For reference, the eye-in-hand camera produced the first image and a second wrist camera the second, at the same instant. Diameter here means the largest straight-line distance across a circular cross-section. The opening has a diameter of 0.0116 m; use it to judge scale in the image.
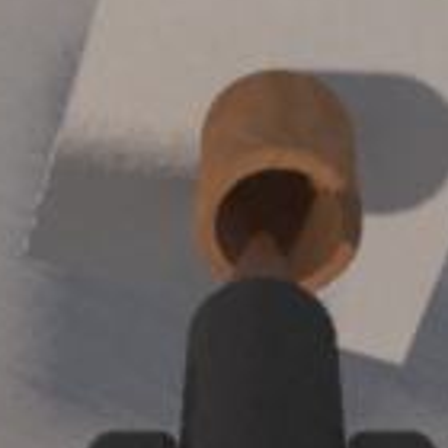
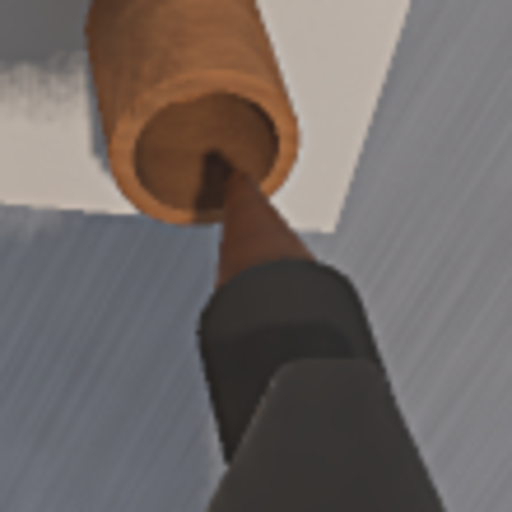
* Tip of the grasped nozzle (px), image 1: (262, 242)
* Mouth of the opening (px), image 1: (278, 226)
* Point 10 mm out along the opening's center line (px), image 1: (280, 281)
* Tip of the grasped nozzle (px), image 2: (239, 180)
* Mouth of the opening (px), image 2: (206, 152)
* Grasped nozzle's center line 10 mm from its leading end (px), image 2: (263, 264)
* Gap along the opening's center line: 6.1 mm
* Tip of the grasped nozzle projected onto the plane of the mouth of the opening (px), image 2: (225, 134)
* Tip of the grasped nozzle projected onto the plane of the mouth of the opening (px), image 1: (262, 210)
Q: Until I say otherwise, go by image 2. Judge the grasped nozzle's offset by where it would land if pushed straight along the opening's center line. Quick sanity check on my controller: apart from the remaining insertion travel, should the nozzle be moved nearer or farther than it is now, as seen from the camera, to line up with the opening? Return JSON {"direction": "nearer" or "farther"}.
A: {"direction": "farther"}
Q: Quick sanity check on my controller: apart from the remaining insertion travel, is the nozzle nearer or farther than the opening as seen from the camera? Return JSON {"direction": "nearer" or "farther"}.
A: {"direction": "nearer"}
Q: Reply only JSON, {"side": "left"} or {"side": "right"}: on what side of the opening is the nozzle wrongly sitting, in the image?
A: {"side": "right"}
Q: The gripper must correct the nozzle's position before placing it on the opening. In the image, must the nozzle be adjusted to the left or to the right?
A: To the left
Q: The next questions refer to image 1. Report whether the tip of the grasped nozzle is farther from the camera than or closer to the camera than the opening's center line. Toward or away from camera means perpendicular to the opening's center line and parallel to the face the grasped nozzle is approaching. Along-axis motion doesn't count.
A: Closer
